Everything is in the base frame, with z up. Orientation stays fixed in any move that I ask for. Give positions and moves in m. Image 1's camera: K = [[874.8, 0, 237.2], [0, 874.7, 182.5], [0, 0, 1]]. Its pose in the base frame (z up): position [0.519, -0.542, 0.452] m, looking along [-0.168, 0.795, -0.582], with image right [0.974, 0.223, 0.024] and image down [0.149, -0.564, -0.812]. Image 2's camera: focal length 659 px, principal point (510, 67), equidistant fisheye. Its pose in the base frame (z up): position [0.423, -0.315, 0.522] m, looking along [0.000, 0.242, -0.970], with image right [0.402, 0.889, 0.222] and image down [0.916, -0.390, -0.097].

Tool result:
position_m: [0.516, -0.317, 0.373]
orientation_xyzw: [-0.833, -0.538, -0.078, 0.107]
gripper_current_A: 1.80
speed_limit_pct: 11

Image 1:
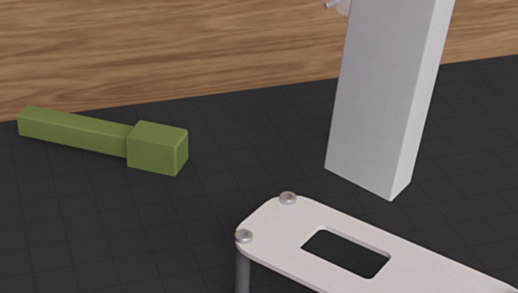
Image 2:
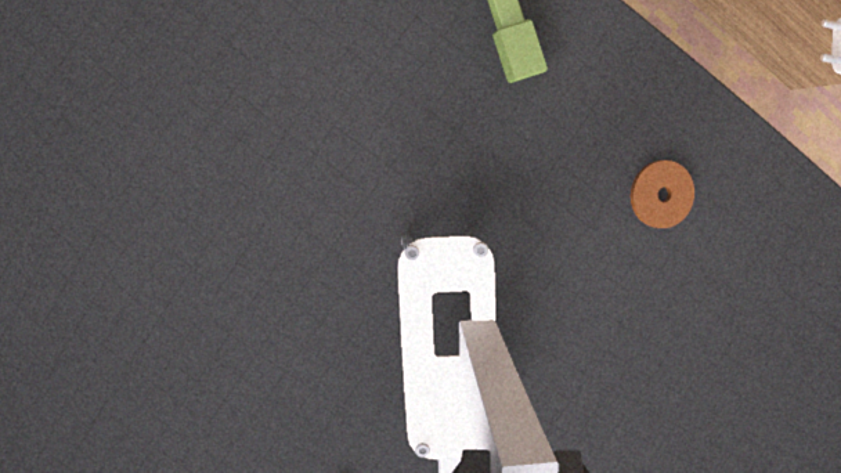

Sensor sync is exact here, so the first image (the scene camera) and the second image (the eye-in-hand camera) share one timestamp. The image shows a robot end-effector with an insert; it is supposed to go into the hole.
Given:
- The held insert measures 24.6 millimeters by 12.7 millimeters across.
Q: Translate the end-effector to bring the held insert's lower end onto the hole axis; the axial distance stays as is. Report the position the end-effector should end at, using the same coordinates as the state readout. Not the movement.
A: [0.512, -0.321, 0.373]

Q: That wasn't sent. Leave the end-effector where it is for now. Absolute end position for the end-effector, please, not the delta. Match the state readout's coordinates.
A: [0.516, -0.317, 0.373]
